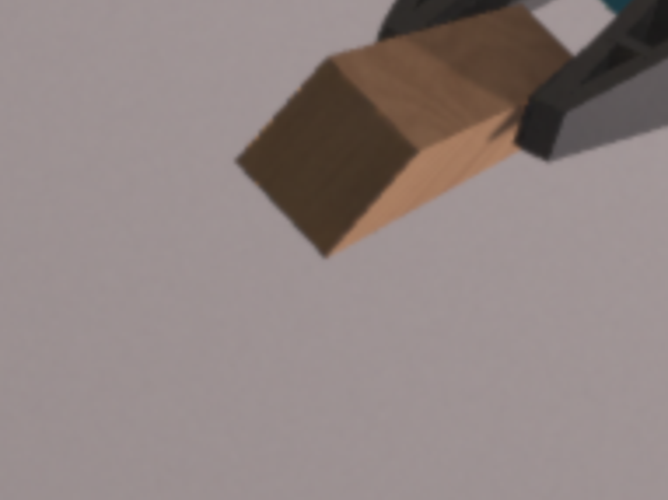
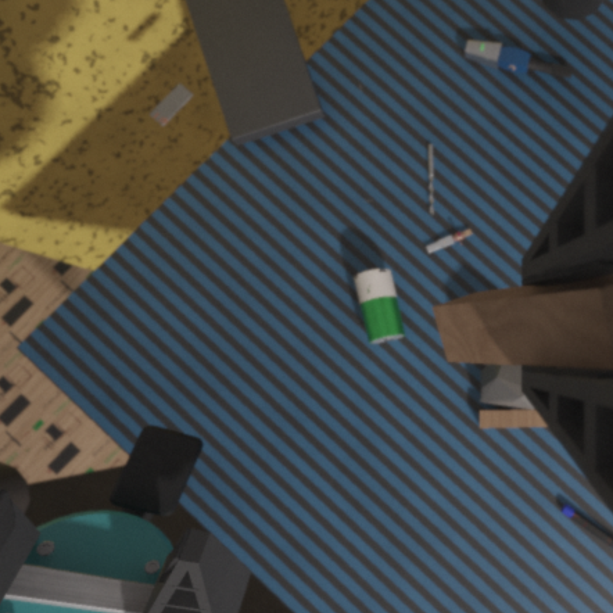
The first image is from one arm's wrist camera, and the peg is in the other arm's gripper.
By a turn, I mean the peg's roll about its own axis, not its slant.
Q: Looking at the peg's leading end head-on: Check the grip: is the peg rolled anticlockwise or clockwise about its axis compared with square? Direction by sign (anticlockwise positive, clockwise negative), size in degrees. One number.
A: -18.4
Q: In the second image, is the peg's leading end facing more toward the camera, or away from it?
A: away
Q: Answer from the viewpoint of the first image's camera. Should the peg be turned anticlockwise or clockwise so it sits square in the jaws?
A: anticlockwise
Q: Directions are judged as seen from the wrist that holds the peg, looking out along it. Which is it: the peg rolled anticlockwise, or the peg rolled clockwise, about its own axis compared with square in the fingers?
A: anticlockwise
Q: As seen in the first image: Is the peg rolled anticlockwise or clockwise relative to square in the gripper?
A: clockwise
